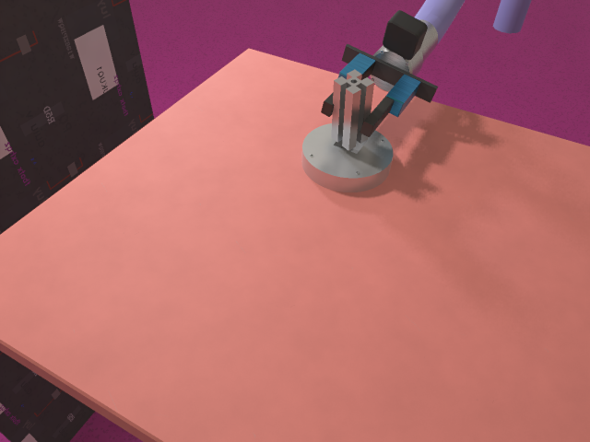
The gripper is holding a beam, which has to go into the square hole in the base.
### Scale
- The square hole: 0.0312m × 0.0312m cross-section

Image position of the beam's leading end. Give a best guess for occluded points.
(349, 138)
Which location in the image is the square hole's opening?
(350, 142)
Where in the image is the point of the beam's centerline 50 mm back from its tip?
(352, 103)
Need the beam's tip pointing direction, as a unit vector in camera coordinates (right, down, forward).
[0.03, 0.62, 0.78]
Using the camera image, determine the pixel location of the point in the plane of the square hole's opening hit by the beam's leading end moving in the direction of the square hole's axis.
(348, 145)
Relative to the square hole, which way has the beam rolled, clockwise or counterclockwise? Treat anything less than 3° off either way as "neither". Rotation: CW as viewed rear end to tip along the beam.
Clockwise
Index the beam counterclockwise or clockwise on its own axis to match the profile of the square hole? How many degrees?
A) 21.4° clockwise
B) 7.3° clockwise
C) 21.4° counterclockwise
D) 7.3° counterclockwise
C
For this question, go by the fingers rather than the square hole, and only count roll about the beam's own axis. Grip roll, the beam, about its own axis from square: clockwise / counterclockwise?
Clockwise
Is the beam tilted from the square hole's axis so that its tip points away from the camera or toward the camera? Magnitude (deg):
Away, 6.1°
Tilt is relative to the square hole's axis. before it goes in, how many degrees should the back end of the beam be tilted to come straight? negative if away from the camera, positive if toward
-6.1°
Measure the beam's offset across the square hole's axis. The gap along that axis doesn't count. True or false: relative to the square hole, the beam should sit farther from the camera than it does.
True
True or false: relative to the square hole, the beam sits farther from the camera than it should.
False
